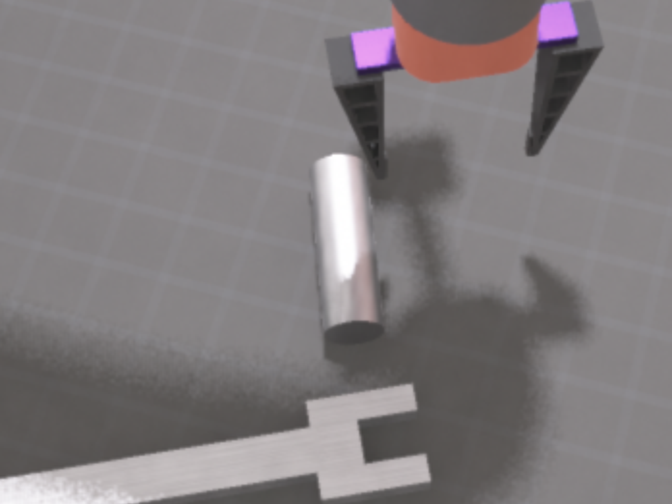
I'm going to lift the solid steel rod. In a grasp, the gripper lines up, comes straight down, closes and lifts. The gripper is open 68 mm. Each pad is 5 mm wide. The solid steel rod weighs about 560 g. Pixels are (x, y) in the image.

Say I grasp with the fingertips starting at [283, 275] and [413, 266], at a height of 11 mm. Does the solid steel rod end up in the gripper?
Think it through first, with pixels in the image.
Way in: clear.
The fingers overlap it by 20 mm from their tips.
Width at the pads: 30 mm
Once gripped, the pads press on it head-on.
Weight: about 560 g
Center of mass: [345, 249], 11 mm horizontally from the middle of where it's gripped
The pads can hold that.
Answer: Yes.
